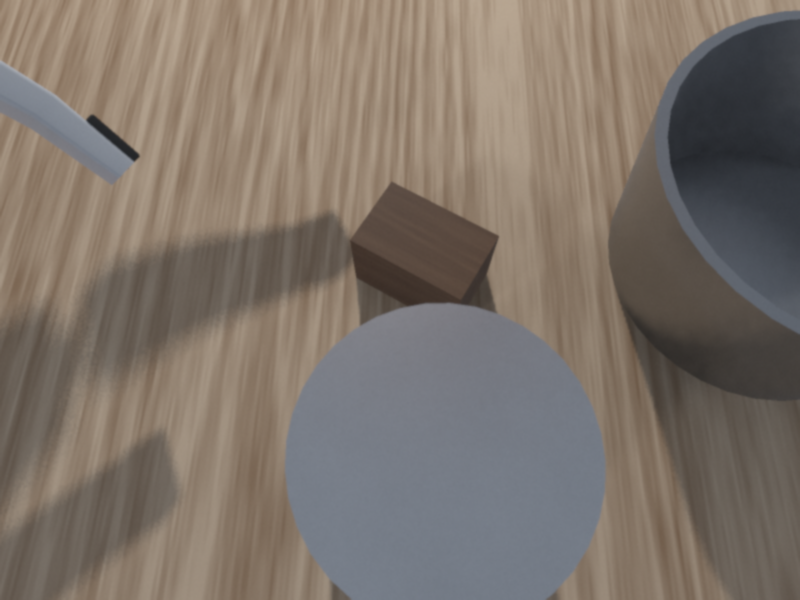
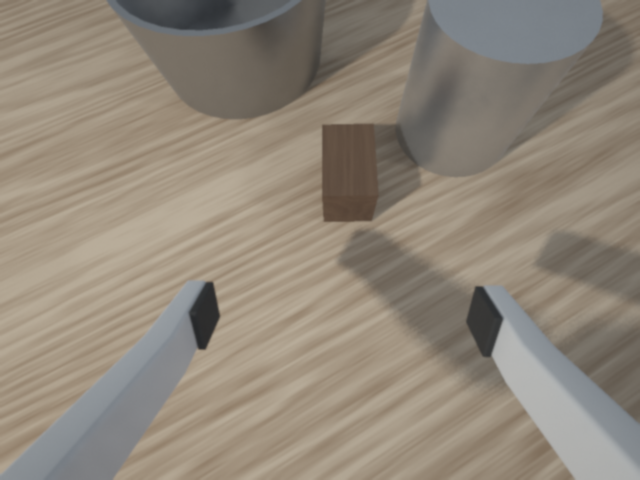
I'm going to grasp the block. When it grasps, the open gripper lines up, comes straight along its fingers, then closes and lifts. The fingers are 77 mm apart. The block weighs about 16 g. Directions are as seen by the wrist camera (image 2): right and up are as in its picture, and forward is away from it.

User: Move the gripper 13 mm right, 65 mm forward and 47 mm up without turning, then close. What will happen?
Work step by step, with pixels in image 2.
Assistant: Open fingertips: [282, 183] and [436, 183]
Their height above the table: 12 mm
Way in: clear.
The fingers overlap it by 22 mm from their tips.
Width at the pads: 24 mm
Once gripped, the pads press on it head-on.
Weight: about 16 g
Center of mass: [347, 174]
The pads can hold that.
Answer: It's held firmly, and lifts cleanly.

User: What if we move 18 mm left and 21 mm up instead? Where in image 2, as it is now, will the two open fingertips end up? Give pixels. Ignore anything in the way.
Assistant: [158, 230] and [408, 233]

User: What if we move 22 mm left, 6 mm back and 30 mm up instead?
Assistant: [138, 199] and [402, 201]
